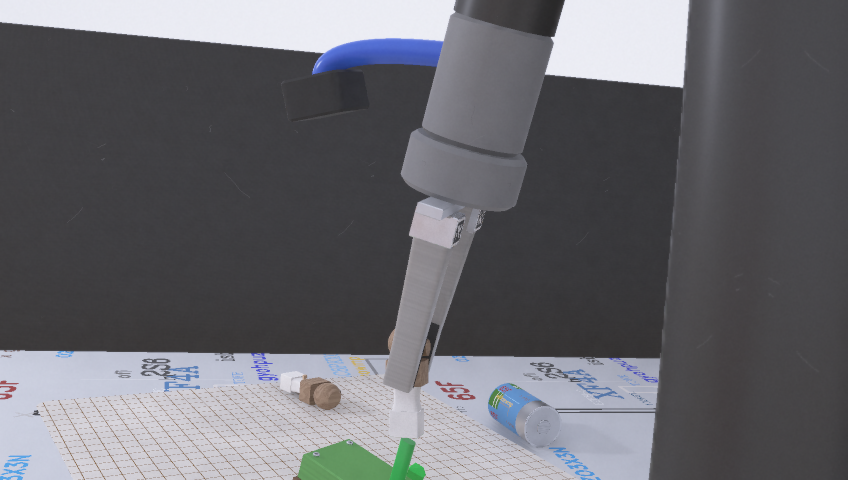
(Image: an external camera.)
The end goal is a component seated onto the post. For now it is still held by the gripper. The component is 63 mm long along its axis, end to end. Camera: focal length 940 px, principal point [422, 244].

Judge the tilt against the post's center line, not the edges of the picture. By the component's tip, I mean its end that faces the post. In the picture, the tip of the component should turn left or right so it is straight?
left
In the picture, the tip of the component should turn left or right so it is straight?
left
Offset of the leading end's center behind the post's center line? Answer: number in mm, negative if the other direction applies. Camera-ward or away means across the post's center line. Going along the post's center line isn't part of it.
-6.8
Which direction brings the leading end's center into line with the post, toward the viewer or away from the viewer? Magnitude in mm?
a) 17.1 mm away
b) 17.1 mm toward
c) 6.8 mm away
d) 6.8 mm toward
c
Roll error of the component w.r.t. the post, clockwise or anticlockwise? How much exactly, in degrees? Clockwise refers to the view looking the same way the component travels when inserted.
anticlockwise, 20 deg
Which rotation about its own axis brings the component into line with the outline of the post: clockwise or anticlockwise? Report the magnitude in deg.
clockwise, 20 deg
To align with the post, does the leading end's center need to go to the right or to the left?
right
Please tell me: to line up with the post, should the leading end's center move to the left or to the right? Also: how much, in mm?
right, 1.8 mm
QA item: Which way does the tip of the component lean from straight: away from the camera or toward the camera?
The tip leans 13° toward the camera.
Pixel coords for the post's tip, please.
[408, 440]
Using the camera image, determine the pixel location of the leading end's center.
[406, 435]
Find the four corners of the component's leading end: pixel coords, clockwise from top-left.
[388, 436], [396, 432], [424, 434], [417, 439]
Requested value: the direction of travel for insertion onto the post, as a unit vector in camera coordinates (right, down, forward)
[-0.25, 0.93, 0.26]
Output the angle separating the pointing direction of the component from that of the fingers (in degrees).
20 deg
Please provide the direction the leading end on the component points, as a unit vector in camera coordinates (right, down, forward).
[-0.01, 1.00, 0.02]
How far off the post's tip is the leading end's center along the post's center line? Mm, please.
6.3 mm
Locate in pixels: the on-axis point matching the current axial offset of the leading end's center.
[411, 431]
